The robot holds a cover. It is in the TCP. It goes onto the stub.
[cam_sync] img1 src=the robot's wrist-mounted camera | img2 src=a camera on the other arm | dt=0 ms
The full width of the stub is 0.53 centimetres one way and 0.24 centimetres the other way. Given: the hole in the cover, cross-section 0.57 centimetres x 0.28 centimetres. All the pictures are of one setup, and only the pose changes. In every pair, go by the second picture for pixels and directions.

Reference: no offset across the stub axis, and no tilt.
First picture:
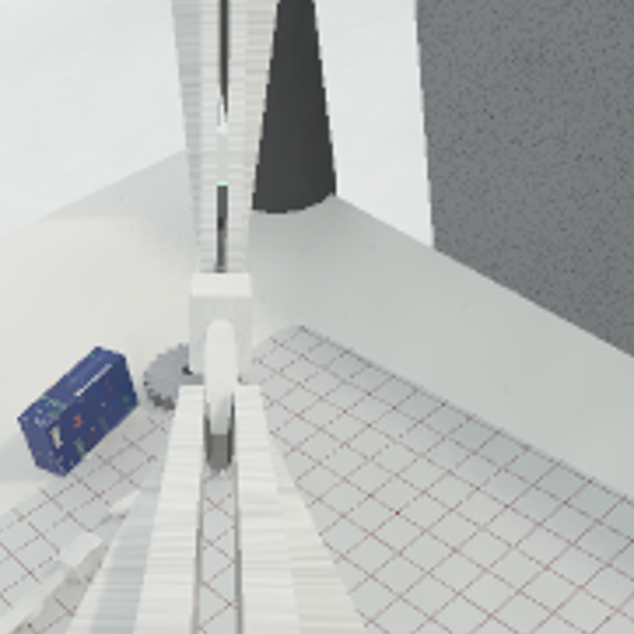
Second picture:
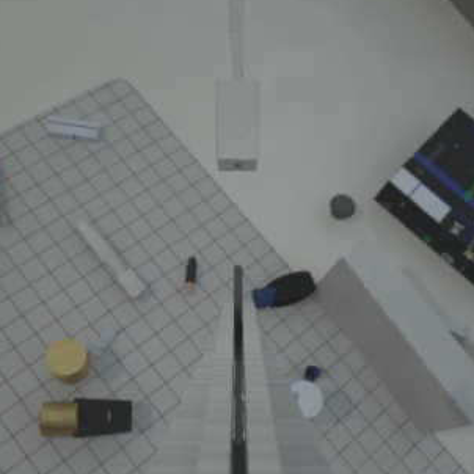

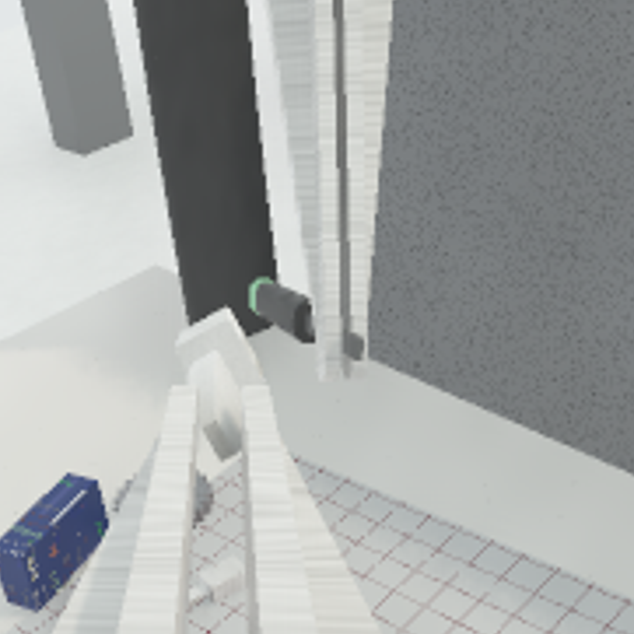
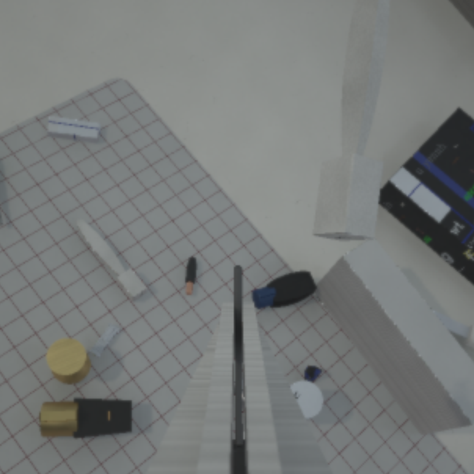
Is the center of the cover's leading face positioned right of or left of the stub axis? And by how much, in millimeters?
30.6 mm right
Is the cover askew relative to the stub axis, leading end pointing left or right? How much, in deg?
7 degrees left

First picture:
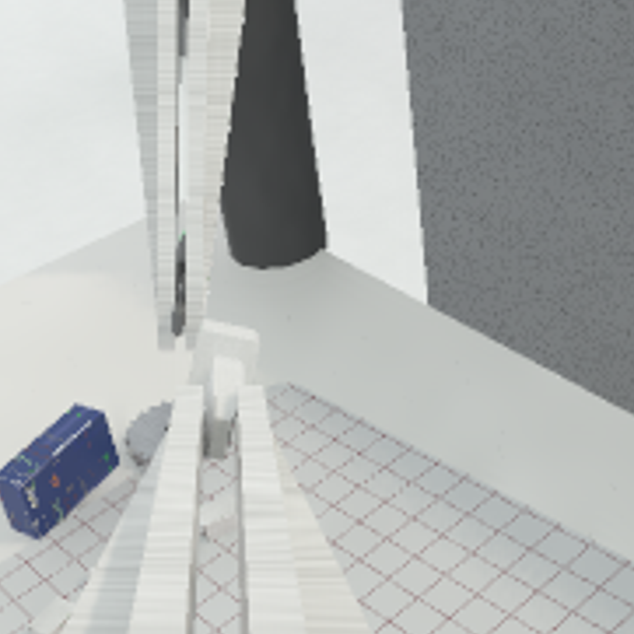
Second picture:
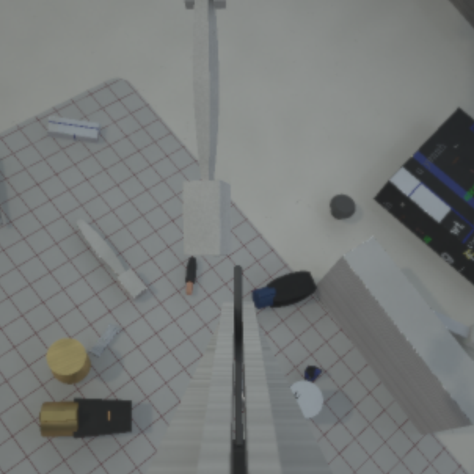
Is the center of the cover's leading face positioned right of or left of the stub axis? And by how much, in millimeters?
9.0 mm left
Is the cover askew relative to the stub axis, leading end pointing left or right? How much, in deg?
0 degrees

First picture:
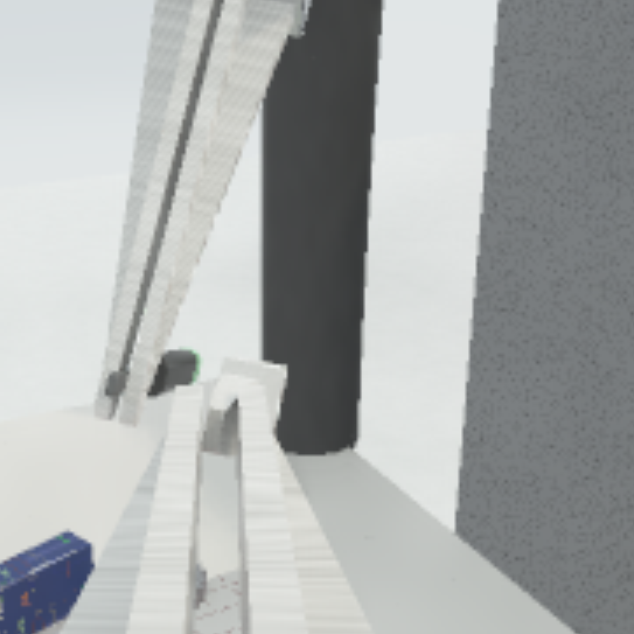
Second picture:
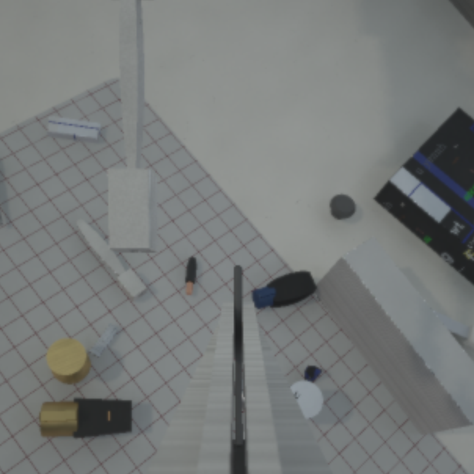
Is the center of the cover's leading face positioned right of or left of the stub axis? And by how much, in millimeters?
30.1 mm left
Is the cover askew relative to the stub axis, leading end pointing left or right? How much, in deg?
0 degrees

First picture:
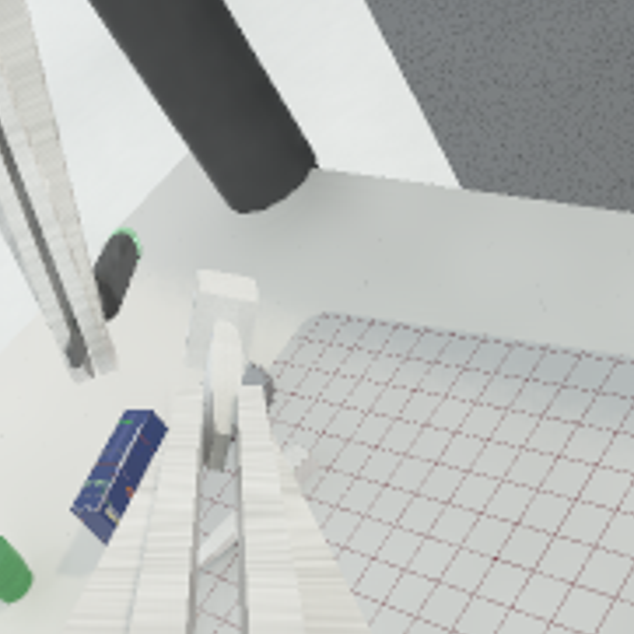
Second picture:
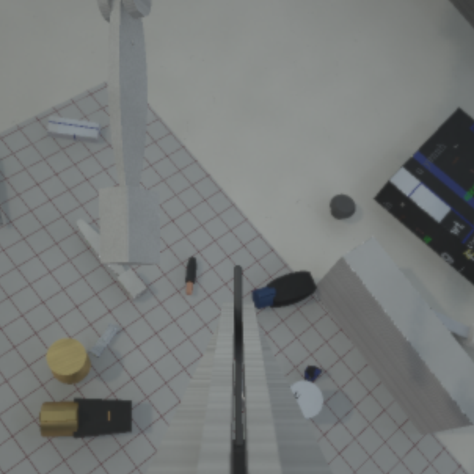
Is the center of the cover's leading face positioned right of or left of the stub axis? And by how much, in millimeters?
31.9 mm left
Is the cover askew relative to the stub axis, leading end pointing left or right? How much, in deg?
0 degrees
